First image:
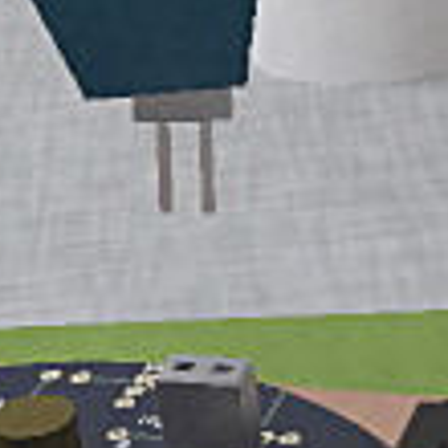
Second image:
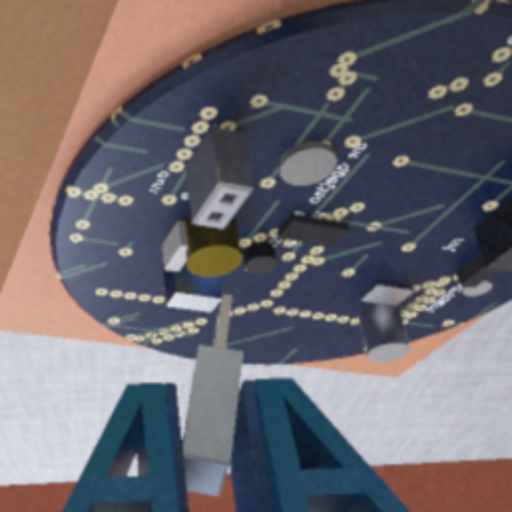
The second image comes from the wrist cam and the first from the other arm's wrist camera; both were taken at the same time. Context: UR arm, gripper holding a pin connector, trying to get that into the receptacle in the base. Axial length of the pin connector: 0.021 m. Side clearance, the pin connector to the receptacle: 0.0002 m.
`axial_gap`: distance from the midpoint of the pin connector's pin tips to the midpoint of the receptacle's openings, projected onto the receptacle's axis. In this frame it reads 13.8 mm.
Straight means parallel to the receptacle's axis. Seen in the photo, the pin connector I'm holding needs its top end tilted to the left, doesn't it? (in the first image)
Yes

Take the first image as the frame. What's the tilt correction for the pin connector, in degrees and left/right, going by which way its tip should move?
5° right

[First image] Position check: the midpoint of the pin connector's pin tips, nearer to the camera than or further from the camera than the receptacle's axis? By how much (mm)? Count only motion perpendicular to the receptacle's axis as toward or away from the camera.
further, 1.3 mm

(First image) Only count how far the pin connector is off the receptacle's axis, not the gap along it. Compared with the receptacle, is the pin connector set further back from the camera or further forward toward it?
Further back

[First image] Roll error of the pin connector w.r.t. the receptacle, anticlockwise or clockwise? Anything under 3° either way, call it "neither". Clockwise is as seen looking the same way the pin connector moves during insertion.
anticlockwise

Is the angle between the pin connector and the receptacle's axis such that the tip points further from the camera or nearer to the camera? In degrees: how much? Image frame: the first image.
nearer, 13°
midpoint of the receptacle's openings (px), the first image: (203, 366)
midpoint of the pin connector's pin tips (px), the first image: (187, 213)
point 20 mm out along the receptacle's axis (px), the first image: (174, 149)
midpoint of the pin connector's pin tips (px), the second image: (224, 306)
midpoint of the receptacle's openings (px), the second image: (222, 208)
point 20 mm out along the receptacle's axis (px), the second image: (243, 357)
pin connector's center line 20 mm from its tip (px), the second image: (202, 471)
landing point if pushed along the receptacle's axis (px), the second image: (211, 207)
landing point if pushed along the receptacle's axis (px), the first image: (207, 358)

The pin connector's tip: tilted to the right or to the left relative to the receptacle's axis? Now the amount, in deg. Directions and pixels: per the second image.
right, 12°

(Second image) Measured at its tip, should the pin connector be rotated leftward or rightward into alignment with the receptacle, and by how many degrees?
Leftward, 12°
